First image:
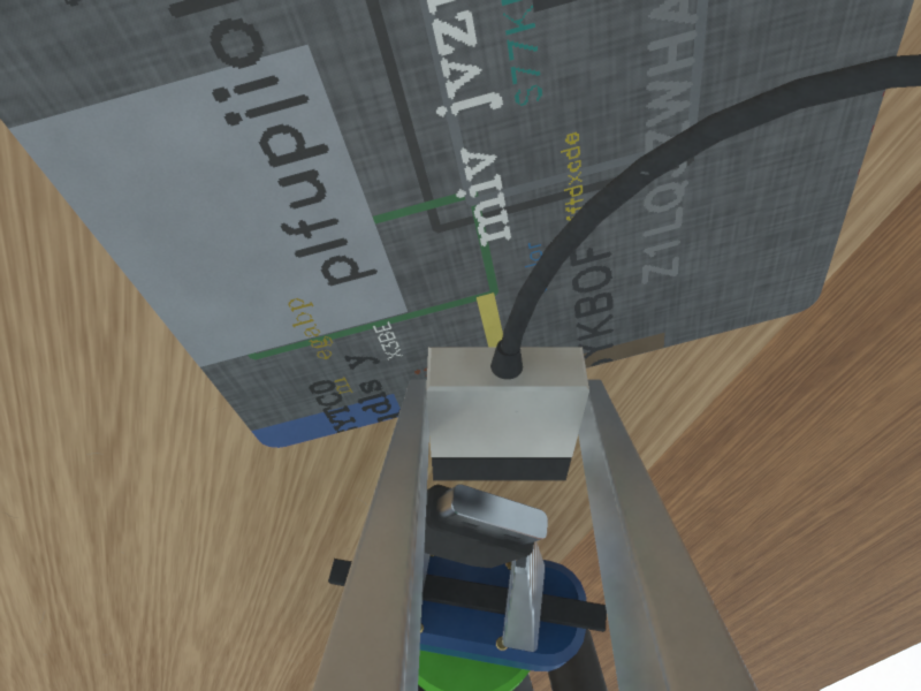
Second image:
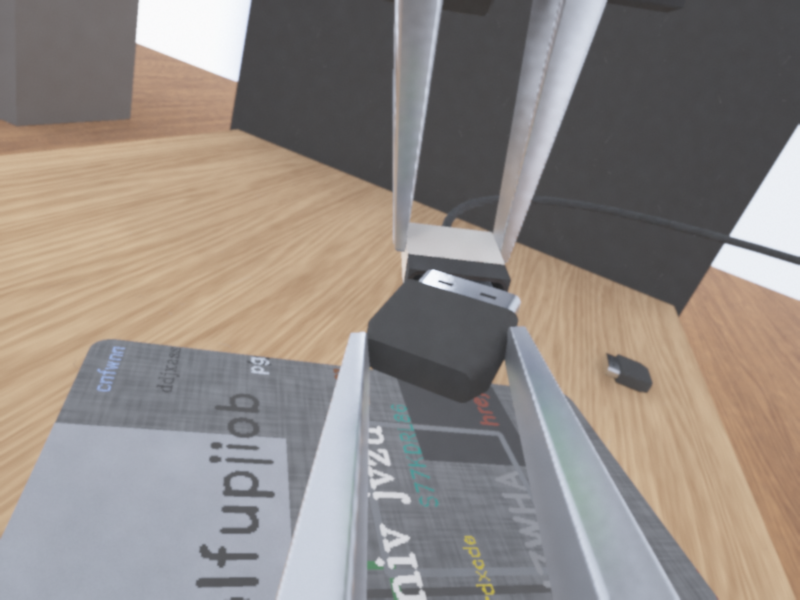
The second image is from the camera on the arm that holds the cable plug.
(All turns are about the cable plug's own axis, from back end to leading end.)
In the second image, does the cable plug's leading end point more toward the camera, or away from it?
Away
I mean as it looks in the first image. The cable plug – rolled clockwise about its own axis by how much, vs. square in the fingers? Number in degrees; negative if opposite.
-3
